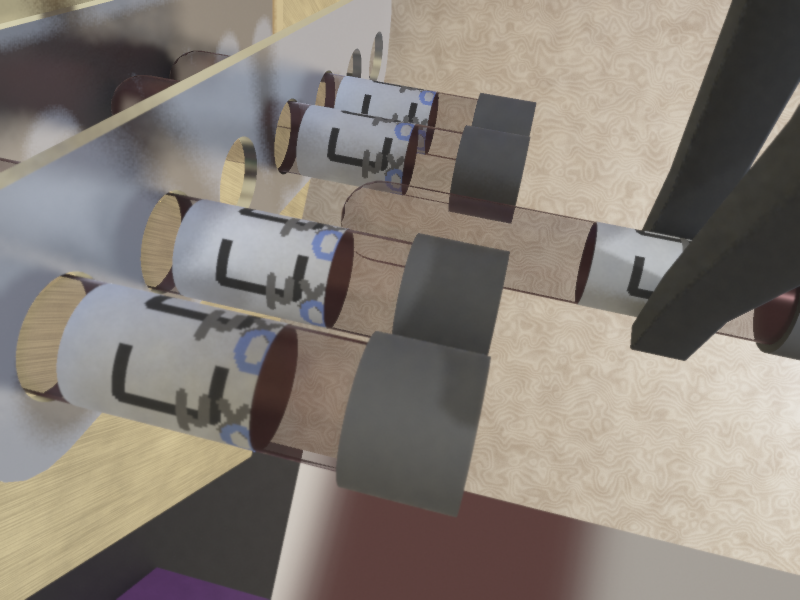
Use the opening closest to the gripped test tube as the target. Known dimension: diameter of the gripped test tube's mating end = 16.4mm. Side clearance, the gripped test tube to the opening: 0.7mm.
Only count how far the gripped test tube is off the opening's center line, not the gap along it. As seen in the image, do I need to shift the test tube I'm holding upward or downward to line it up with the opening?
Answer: upward

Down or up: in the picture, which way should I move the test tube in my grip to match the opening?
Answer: up

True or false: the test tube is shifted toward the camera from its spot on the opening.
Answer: False
